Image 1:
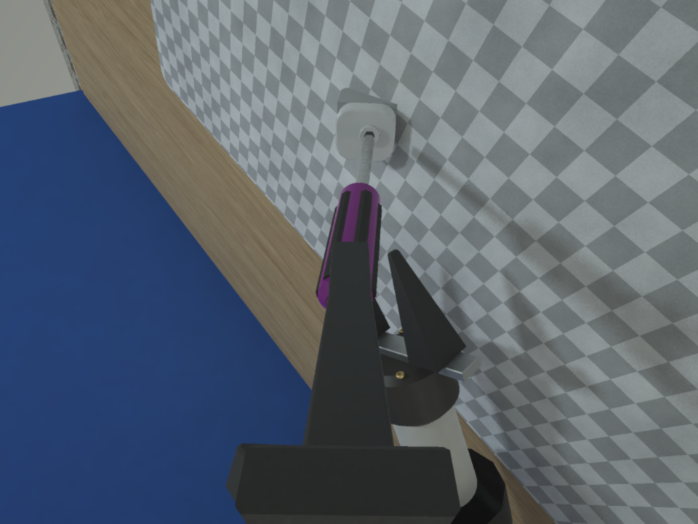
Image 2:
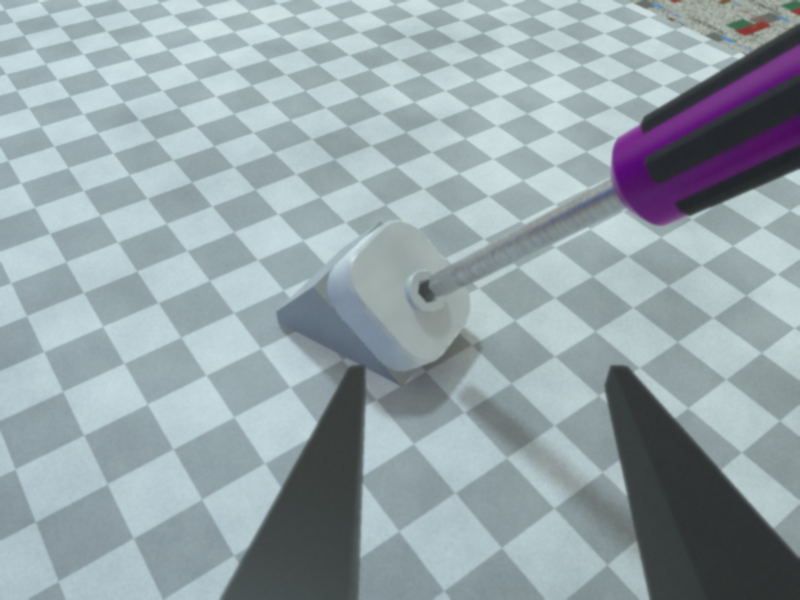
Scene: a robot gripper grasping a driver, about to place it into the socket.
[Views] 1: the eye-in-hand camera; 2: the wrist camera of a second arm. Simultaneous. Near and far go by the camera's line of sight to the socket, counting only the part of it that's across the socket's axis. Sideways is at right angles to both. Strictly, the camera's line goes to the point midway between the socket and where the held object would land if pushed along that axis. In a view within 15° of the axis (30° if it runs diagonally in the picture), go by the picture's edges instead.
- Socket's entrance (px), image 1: [369, 136]
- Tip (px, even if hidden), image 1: [368, 139]
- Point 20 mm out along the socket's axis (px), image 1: [367, 150]
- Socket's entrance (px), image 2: [428, 290]
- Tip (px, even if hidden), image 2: [437, 286]
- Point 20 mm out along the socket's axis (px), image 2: [474, 266]
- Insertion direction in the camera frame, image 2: [-0.55, 0.29, 0.78]
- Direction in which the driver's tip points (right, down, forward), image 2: [-0.55, 0.29, 0.78]
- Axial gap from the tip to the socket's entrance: 4 mm
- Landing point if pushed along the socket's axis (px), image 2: [428, 291]
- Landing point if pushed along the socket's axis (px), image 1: [369, 136]
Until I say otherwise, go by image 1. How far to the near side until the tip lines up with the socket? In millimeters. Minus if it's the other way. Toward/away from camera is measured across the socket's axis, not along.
0
